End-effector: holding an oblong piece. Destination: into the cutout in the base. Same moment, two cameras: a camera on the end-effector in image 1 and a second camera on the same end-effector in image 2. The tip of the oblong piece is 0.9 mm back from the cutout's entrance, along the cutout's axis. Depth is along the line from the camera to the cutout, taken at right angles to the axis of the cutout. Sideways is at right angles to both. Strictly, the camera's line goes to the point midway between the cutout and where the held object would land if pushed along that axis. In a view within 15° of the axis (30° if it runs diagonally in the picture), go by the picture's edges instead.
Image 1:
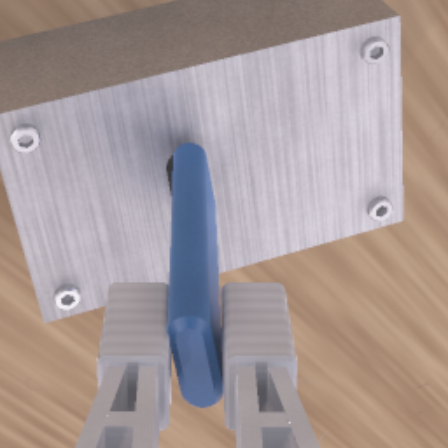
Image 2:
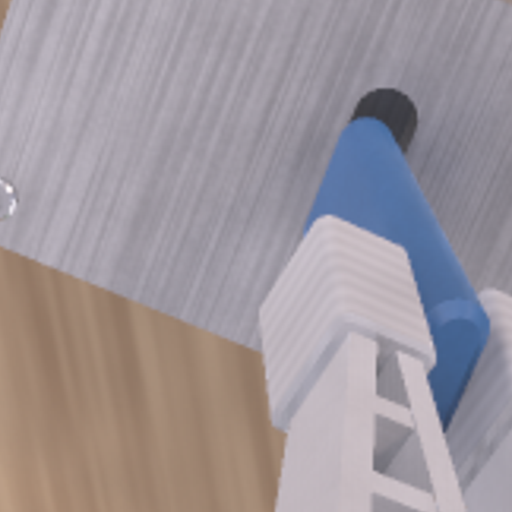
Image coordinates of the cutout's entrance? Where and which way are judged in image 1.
(188, 189)
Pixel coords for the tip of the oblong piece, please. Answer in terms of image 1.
(194, 178)
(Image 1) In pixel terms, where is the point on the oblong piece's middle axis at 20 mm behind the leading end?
(195, 249)
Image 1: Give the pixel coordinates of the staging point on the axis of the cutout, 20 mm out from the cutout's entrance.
(219, 258)
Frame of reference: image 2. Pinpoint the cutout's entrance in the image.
(366, 164)
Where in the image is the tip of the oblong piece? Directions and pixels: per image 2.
(345, 184)
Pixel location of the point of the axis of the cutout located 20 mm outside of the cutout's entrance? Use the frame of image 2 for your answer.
(355, 216)
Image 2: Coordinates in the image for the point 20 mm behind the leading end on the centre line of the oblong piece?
(378, 263)
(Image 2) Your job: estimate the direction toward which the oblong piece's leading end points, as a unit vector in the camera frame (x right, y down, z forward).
[-0.09, -0.40, 0.91]
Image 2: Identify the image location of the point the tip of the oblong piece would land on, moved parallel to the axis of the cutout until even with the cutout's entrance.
(346, 182)
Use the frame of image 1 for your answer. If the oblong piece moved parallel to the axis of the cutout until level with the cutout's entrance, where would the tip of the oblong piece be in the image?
(193, 175)
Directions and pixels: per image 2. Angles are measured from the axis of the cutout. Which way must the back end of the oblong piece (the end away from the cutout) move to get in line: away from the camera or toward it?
Toward it
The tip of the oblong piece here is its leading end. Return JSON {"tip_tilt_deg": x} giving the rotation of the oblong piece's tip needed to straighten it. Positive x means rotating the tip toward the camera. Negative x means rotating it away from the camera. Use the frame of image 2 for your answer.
{"tip_tilt_deg": -5}
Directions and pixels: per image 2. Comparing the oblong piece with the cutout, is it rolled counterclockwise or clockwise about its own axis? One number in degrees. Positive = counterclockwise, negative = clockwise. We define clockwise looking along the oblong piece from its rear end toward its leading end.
2
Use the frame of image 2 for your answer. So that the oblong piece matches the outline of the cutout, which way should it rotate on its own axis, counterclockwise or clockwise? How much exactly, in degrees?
2 degrees clockwise
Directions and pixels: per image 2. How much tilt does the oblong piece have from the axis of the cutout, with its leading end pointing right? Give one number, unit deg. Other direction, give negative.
-14
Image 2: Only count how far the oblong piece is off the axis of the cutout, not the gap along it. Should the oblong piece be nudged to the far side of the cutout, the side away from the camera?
No
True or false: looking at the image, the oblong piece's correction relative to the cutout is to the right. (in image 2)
True
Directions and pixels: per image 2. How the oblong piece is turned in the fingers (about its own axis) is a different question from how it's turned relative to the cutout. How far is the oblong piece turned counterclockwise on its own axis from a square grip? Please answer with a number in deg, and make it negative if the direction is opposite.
9
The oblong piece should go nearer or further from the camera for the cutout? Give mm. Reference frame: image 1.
Further, 2.4 mm.
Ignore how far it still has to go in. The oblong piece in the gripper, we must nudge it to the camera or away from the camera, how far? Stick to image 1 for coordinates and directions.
Away from the camera, 2.4 mm.
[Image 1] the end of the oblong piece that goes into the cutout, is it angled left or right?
right
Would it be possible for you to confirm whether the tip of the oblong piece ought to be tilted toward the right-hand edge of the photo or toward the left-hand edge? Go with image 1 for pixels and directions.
It ought to be tilted toward the left-hand edge.
